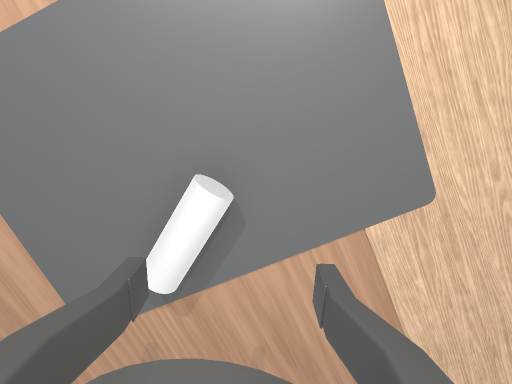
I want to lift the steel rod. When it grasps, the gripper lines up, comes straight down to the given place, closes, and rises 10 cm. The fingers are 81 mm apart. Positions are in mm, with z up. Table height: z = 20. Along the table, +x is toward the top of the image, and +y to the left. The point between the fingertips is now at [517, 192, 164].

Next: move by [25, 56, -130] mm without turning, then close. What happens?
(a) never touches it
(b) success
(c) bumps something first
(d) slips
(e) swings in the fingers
d

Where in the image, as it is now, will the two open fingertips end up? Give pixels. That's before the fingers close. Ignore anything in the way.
[136, 170] and [226, 174]

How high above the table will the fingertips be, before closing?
14 mm

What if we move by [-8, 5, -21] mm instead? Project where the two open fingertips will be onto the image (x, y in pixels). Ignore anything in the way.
[153, 268] and [297, 273]

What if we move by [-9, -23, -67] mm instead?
[216, 235] and [328, 239]
